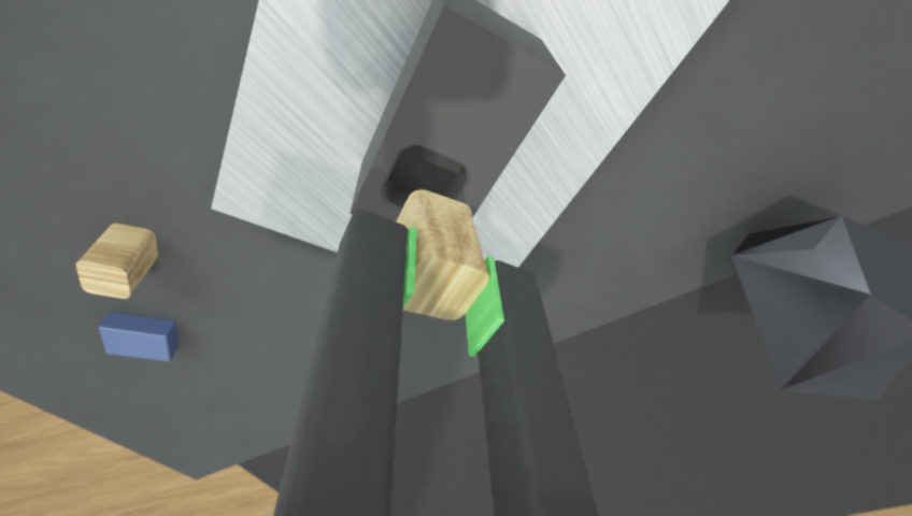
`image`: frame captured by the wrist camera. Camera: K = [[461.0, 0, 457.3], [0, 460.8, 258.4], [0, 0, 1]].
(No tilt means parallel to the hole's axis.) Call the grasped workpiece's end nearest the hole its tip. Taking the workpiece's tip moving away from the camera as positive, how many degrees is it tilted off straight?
-3°
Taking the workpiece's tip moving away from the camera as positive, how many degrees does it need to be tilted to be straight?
3°
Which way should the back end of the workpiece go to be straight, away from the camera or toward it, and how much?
Toward the camera, 3 degrees.
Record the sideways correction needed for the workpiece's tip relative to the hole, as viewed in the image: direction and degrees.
Right, 6°
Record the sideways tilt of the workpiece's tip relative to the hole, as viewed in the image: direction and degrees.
Left, 6°
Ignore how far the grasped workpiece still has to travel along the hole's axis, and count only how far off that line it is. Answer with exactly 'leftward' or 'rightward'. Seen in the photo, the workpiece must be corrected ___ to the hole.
leftward
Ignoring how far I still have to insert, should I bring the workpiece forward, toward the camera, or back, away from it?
I should bring it back.
